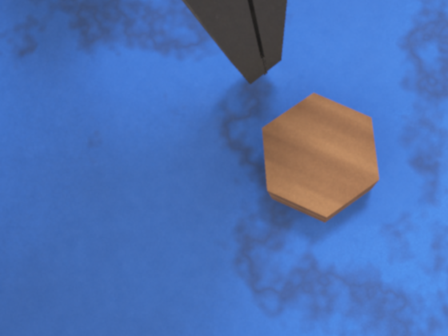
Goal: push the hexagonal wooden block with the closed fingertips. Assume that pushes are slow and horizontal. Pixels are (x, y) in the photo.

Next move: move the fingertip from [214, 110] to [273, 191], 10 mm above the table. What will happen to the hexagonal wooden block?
It slides, and turns counterclockwise by about 20° (seen from above).
